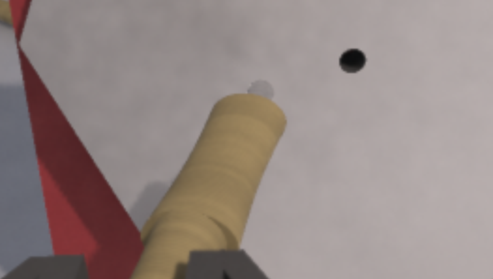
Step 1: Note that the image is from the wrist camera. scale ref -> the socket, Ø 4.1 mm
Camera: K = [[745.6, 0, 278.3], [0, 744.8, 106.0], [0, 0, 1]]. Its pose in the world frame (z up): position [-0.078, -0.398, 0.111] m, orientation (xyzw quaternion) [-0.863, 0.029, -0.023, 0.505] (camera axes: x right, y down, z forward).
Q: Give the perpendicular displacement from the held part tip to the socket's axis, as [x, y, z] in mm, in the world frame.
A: [13.8, 0.0, 0.9]

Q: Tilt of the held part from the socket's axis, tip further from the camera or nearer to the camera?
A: Further

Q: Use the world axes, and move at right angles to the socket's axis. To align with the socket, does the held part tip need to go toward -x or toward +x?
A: +x

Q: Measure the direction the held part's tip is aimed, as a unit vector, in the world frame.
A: [0.26, 0.97, -0.03]

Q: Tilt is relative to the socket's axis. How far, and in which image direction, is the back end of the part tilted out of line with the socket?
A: 14° to the left
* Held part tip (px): x=261, y=91
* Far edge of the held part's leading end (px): x=264, y=102
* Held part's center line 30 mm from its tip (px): x=202, y=214
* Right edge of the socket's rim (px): x=366, y=57
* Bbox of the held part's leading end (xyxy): [249, 79, 274, 102]
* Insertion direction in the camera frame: [-0.07, -0.49, 0.87]
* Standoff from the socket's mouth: 7.0 mm
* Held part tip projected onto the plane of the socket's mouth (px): x=259, y=68
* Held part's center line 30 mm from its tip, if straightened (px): x=277, y=225
